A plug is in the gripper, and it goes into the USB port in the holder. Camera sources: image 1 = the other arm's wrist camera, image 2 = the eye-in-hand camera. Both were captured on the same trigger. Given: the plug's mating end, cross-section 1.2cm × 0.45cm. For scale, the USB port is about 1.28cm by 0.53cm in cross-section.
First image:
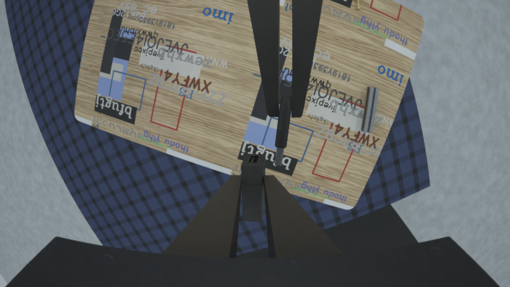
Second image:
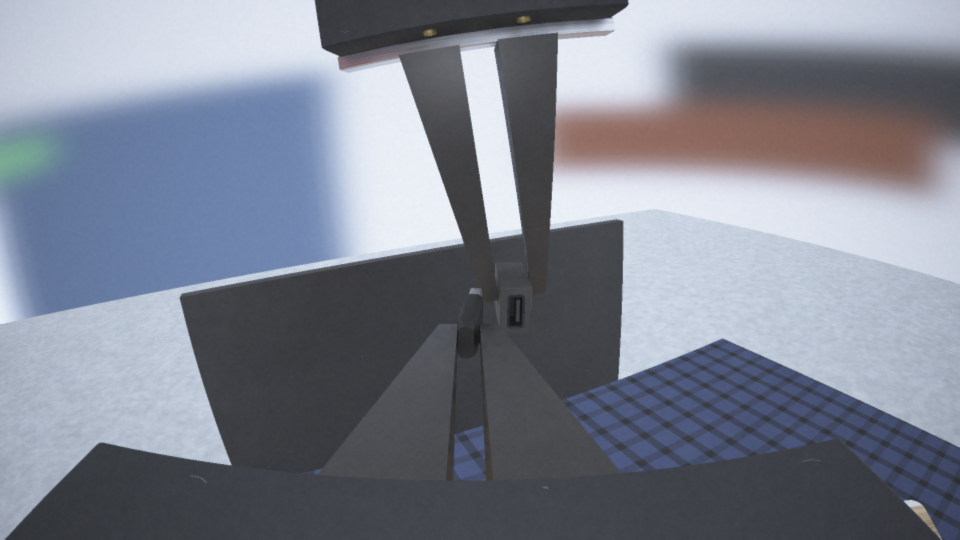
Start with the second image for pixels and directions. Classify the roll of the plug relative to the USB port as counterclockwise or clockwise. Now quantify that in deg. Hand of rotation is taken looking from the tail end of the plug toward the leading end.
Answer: 0°
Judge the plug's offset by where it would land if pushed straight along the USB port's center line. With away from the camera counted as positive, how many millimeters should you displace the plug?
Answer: 7.2 mm
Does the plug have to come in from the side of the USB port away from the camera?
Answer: No
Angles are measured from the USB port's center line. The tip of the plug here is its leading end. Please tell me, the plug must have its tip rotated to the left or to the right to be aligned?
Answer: To the left.
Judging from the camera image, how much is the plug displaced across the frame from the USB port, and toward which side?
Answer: 15.6 mm toward the left
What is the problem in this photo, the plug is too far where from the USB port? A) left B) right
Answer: A
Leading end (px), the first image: (278, 162)
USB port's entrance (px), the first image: (253, 159)
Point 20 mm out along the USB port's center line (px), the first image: (253, 129)
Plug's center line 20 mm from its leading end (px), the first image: (282, 131)
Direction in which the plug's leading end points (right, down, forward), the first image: [-0.09, 0.94, 0.32]
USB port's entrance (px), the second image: (516, 311)
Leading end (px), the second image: (476, 302)
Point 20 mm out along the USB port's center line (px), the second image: (520, 329)
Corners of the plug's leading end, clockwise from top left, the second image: (470, 287), (481, 288), (481, 315), (470, 315)
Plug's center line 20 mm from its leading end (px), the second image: (471, 319)
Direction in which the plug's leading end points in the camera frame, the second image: [0.08, -0.27, 0.96]
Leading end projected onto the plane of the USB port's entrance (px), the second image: (476, 301)
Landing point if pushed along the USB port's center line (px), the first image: (278, 162)
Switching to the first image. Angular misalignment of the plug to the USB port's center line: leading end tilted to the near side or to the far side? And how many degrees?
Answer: 0°
